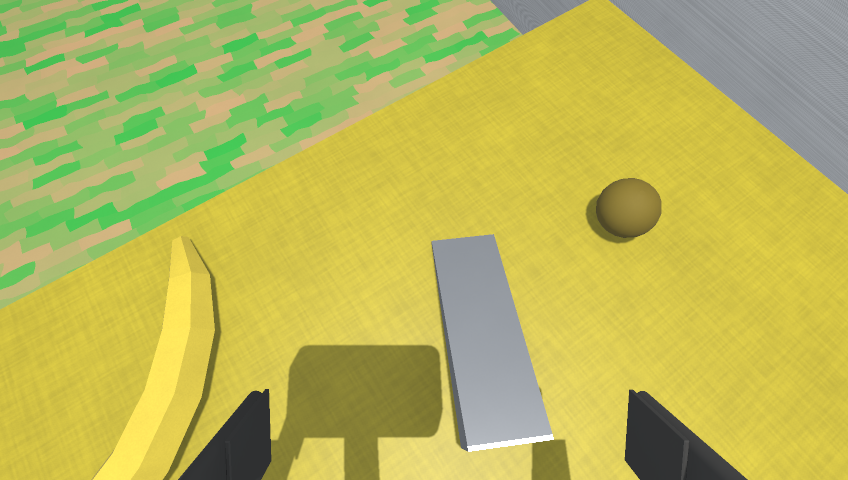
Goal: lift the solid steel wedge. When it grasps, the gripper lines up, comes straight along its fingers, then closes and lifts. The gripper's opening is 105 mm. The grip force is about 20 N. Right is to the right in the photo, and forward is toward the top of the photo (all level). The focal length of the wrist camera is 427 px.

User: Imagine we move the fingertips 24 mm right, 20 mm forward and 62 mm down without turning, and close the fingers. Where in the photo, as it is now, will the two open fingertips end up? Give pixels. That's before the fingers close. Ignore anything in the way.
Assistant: [375, 375] and [609, 375]

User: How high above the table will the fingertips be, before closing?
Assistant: 29 mm

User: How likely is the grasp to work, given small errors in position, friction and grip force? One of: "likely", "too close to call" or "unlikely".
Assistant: too close to call

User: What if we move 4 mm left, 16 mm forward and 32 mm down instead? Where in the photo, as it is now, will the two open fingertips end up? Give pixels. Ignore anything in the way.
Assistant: [293, 380] and [570, 380]

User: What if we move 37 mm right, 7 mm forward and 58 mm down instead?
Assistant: [402, 407] and [646, 407]

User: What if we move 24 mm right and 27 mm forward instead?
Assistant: [359, 334] and [685, 335]

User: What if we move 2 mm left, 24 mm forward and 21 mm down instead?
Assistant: [292, 351] and [582, 351]
